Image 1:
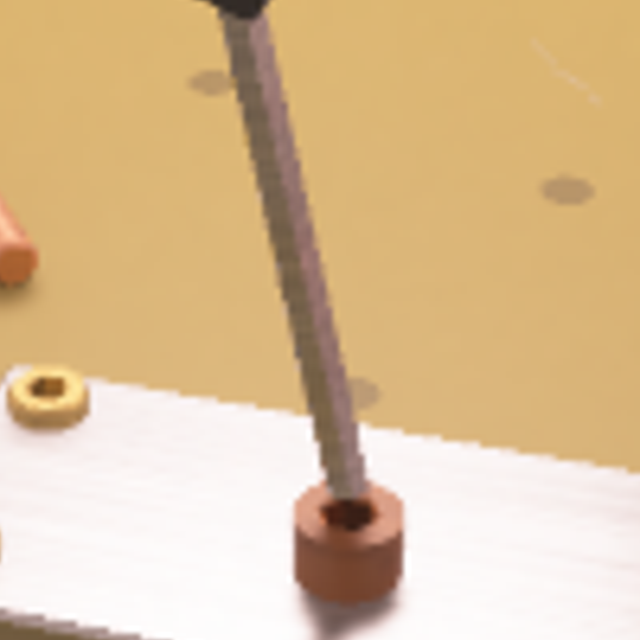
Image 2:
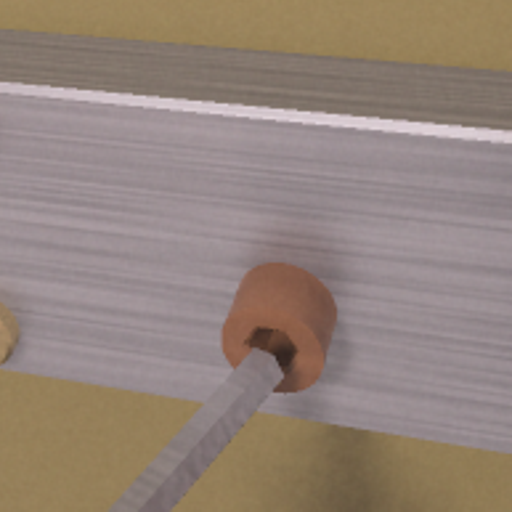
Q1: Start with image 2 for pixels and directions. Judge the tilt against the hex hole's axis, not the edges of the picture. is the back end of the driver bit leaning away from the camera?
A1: no

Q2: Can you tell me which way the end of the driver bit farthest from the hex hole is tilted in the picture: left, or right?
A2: Left

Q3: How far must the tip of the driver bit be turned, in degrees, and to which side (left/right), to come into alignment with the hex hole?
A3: 16 degrees, left

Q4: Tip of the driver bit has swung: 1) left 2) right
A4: 2
